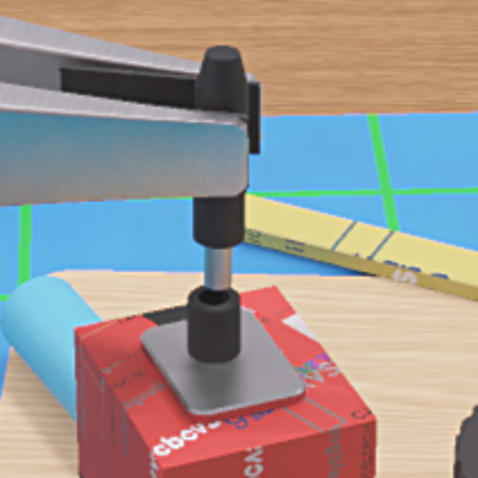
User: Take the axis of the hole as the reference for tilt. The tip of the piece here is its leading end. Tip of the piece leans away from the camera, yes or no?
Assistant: No

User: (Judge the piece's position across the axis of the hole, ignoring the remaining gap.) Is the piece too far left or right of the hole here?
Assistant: right

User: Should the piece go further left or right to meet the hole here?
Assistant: left
